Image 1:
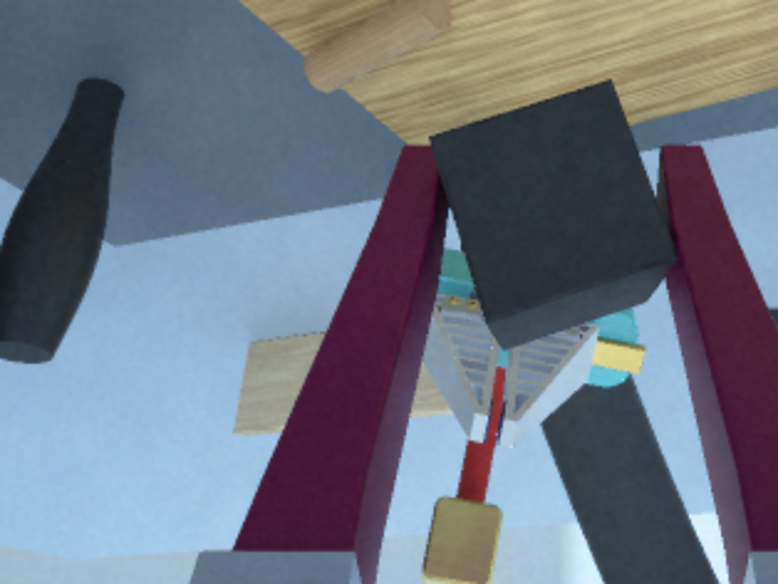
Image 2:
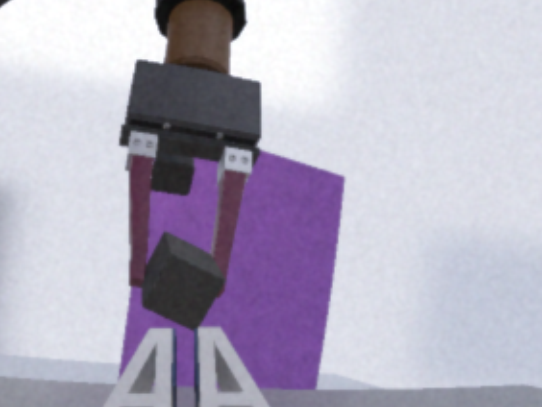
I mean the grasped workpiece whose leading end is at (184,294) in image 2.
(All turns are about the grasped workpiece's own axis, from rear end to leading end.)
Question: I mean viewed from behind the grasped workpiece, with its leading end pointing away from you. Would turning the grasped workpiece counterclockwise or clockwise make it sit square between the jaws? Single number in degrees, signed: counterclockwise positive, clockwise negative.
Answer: -18
